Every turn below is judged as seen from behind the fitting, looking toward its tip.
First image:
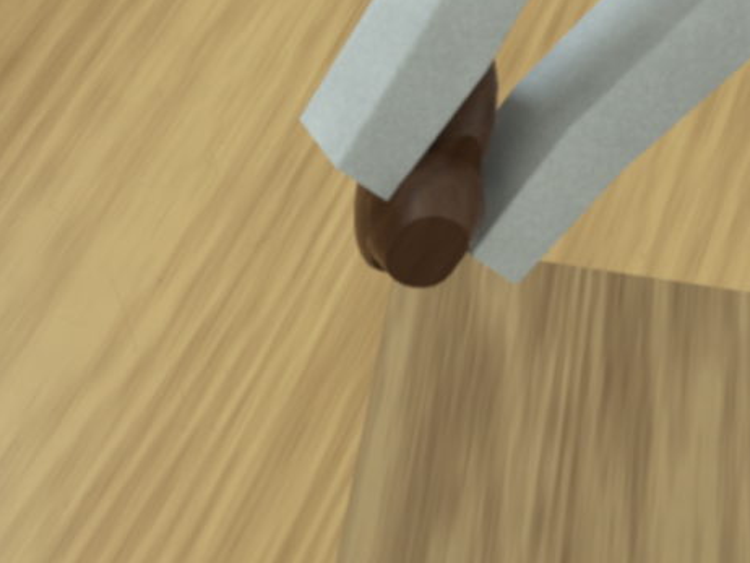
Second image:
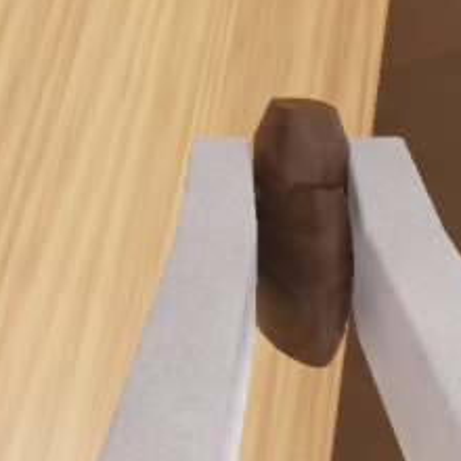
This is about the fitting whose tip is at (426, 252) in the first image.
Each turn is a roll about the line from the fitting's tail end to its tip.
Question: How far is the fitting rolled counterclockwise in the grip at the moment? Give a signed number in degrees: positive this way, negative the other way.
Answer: -14
